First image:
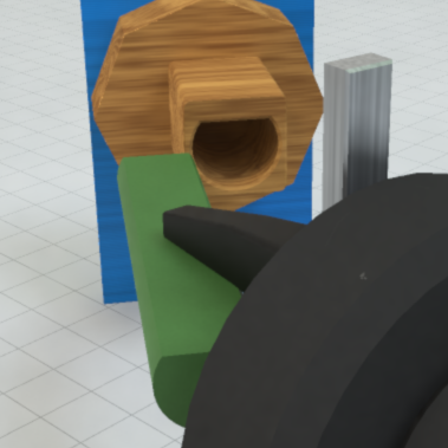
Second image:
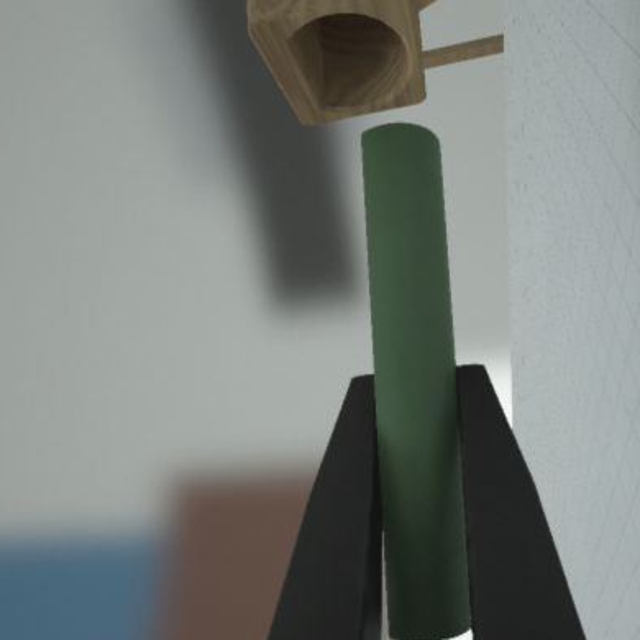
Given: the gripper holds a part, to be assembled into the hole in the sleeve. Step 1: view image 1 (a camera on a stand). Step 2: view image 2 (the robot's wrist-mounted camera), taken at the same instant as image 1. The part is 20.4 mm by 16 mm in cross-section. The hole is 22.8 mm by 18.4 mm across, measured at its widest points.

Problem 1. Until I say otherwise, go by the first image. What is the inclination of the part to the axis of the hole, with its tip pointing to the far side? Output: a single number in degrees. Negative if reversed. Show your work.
If it were straight, the part would be seen about 22° from end-on
It's seen about 21° from end-on
Its back end leans 22 - 21 = 1° to the near side, so its tip points to the far side
Final answer: +1
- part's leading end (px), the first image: [157, 176]
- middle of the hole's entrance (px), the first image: [236, 147]
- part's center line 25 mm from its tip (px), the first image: [167, 213]
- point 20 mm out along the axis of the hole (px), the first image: [248, 174]
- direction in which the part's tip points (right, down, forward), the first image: [-0.19, -0.39, 0.90]
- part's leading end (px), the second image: [394, 151]
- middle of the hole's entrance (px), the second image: [346, 70]
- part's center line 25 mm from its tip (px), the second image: [401, 259]
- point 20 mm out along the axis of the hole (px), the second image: [354, 173]
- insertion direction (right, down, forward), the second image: [-0.08, -0.99, 0.09]
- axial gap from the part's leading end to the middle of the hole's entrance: 4.4 mm
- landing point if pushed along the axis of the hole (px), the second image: [393, 133]
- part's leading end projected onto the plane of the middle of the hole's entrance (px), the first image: [155, 170]
